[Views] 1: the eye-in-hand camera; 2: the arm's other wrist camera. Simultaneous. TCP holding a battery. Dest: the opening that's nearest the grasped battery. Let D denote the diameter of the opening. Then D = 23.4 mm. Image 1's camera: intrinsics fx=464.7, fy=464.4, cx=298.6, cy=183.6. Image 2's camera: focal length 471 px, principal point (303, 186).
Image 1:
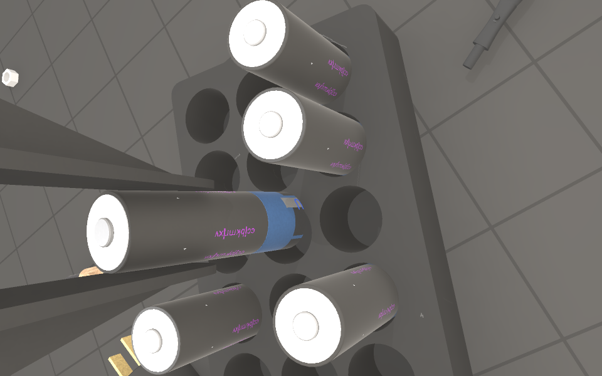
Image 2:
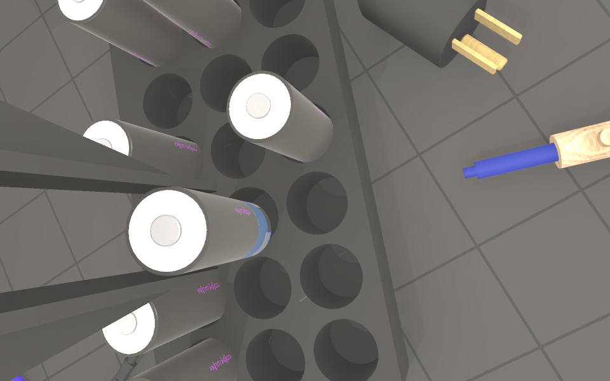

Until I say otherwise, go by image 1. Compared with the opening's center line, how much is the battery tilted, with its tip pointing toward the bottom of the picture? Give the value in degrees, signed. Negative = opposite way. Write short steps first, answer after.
Tip at (283, 220)
50 mm back along its center line: (172, 227)
If it were straight, that would be at (192, 223)
The difference has a component of 2.4 px toward the bottom of the picture
At about 3.59 px/mm, that's 2.4 / 3.59 = 0.7 mm
Its rear end leans asin(0.7 / 50) = 1° that way, so its tip points toward the top of the picture
=> -1
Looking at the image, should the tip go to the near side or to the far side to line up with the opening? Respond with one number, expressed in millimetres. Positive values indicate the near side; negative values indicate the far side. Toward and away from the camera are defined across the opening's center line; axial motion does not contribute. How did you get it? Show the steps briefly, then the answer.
Image 1: tip at (283, 220), opening at (283, 232)
Image 2: tip at (244, 229), opening at (249, 217)
Let g be the gap along the axis, d the offset away from image 1's camera, and s the offset downward in image 1
s ≈ -4.6 mm
In image 1 it looks -0.2 mm out along the axis: 0.5 g + 0.87 d + 0.02 s = -0.2
In image 2 it looks 2.1 mm out along the axis: 0.39 g - 0.92 d + 0.06 s = 2.1
Solving: g = 2.5 mm, d = -1.5 mm
=> -1.5
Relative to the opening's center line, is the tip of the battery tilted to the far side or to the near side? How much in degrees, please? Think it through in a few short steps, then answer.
If it were straight, the battery would be seen about 30° from end-on
It's seen about 39° from end-on
Its rear end leans 39 - 30 = 9° to the far side, so its tip points to the near side
=> Near side, 9°
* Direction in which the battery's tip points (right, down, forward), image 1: [0.60, 0.02, 0.80]
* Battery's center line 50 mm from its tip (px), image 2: (197, 230)
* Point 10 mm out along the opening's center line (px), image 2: (238, 217)
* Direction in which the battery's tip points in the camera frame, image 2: [0.13, 0.09, 0.99]
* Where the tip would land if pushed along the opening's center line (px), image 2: (246, 229)
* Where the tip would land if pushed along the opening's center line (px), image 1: (286, 220)
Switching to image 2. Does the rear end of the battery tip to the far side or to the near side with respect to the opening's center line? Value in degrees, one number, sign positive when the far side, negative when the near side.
-9
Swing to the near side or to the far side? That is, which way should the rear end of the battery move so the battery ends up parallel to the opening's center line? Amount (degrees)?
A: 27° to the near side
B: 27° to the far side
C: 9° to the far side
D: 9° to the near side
C
